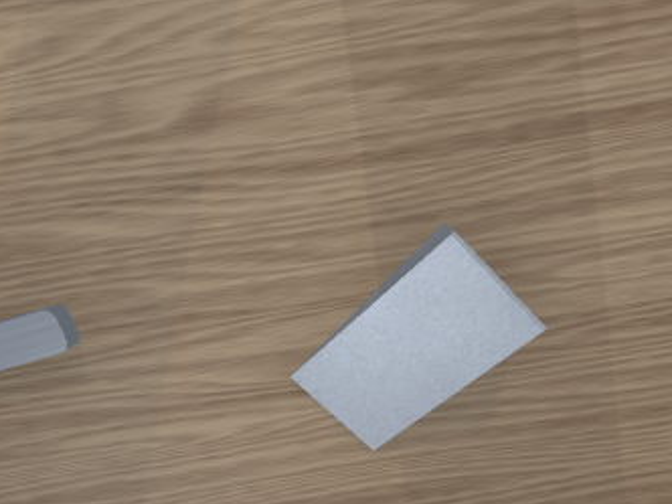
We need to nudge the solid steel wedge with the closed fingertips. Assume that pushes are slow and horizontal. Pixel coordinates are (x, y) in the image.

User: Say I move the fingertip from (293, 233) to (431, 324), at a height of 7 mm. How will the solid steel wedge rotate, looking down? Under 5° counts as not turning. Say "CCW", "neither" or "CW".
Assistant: neither

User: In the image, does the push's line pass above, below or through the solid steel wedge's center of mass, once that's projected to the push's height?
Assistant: Through it

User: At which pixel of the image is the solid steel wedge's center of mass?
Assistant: (430, 328)
